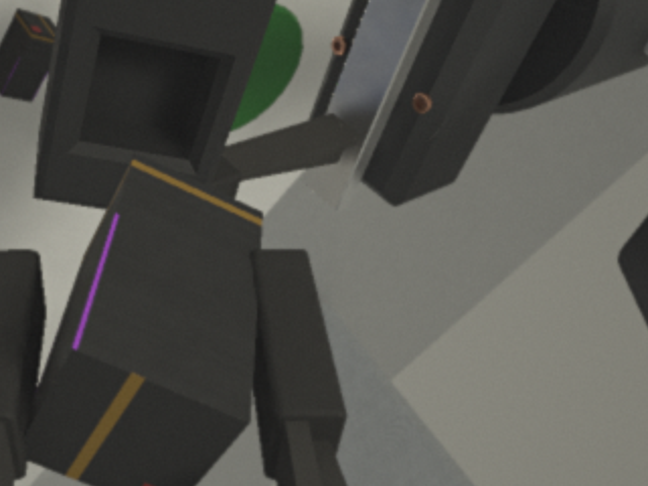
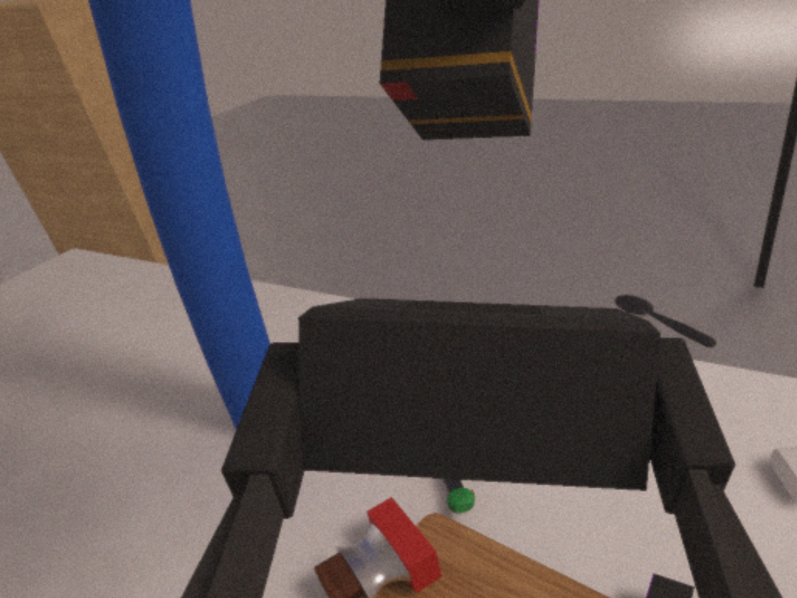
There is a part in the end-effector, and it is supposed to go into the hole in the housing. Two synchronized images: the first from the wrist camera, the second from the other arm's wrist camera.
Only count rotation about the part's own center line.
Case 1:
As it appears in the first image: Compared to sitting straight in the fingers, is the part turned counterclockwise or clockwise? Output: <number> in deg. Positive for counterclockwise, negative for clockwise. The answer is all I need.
-24
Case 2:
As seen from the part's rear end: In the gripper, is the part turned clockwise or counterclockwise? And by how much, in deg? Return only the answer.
24° clockwise
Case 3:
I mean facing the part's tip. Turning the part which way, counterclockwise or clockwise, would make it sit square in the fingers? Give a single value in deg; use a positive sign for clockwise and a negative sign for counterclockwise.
24
